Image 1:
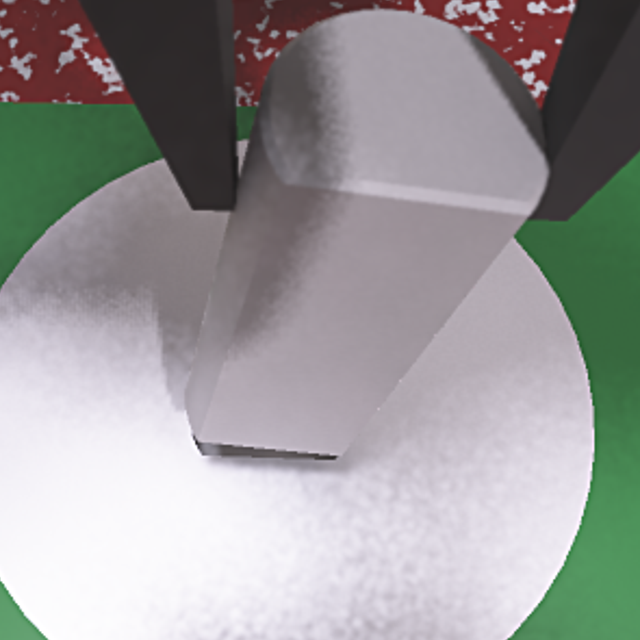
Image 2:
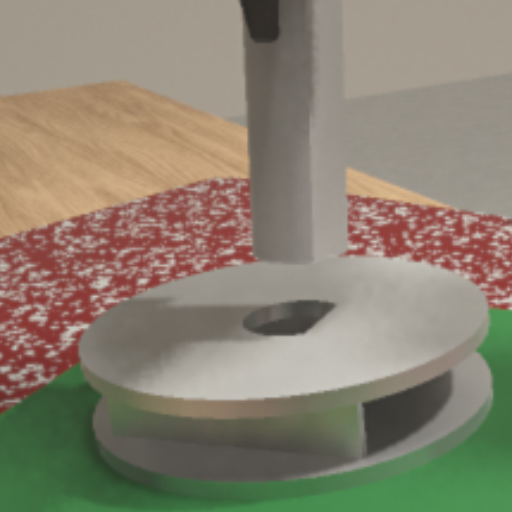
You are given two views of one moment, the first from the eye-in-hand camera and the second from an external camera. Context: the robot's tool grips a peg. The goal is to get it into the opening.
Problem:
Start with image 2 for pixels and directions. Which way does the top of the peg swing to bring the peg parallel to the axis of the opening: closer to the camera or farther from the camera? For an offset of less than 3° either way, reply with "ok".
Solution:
Closer
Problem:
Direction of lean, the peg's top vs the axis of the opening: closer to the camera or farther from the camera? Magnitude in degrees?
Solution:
9° farther
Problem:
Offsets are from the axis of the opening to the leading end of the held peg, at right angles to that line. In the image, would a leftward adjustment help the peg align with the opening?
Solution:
Yes
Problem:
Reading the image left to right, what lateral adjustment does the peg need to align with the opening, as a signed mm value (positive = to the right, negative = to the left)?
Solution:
-4.5 mm
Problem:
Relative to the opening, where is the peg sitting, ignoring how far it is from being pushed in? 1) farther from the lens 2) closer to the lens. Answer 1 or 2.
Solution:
2
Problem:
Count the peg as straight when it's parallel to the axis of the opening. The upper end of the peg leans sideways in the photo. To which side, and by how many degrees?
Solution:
Right, 5°
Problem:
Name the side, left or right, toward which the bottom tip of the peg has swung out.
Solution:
left
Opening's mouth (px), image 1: (269, 413)
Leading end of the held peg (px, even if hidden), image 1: (271, 403)
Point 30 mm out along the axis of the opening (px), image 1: (269, 336)
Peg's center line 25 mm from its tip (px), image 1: (305, 334)
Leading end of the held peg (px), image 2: (304, 257)
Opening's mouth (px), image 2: (294, 317)
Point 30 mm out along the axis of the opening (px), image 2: (280, 206)
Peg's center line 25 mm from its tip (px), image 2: (301, 158)
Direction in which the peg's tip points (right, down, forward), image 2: [0.01, 0.97, 0.23]
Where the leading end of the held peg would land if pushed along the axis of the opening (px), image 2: (311, 317)
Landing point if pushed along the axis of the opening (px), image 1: (271, 440)
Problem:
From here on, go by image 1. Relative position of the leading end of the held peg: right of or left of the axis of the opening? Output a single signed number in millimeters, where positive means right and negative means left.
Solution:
+0.3
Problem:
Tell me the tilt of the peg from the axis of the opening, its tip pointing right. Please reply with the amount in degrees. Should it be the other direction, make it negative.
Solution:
-10
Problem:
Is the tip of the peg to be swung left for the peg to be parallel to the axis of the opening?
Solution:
No
